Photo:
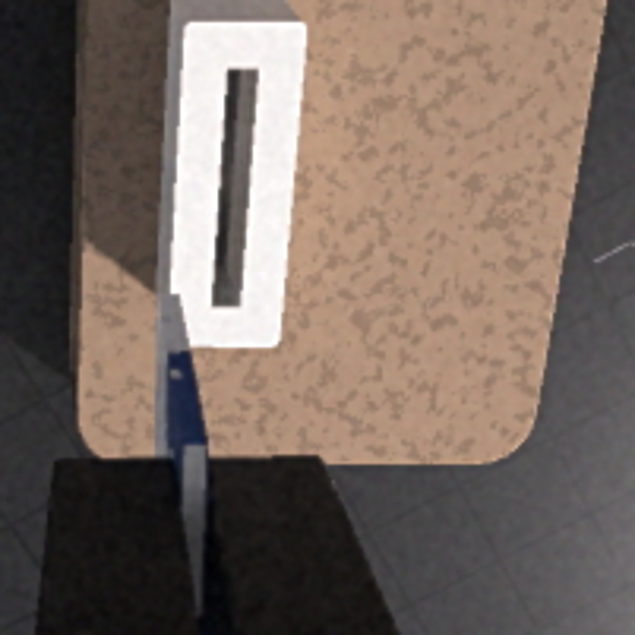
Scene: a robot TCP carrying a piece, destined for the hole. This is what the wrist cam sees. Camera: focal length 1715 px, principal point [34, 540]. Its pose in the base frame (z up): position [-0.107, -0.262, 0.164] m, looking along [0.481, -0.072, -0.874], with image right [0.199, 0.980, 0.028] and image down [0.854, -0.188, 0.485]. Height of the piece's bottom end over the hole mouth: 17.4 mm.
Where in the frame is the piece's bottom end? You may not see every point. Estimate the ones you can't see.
[165, 410]

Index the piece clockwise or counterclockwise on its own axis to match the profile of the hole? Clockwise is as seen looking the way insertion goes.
clockwise

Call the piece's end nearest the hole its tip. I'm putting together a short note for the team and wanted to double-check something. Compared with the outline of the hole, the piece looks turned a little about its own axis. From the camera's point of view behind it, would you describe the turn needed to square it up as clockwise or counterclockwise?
Clockwise

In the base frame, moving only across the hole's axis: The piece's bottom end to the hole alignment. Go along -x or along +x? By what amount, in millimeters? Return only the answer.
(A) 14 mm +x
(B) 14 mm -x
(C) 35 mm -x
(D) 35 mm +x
B

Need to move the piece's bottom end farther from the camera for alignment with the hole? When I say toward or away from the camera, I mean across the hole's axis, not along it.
no

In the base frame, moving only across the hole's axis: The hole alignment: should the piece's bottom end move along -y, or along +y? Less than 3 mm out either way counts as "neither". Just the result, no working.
+y

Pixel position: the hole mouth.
[234, 191]

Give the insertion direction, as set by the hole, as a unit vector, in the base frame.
[0.00, 0.00, -1.00]

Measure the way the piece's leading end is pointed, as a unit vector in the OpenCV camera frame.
[0.00, -0.49, 0.87]

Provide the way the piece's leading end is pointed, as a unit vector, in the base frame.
[0.01, 0.03, -1.00]

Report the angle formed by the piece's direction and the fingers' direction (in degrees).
0

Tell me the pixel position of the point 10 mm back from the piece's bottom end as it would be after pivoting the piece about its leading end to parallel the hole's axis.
[176, 455]

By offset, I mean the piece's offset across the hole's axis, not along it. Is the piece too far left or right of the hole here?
left

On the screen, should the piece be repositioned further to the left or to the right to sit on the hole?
It should be repositioned further to the right.

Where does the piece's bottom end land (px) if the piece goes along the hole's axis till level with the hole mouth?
[150, 341]
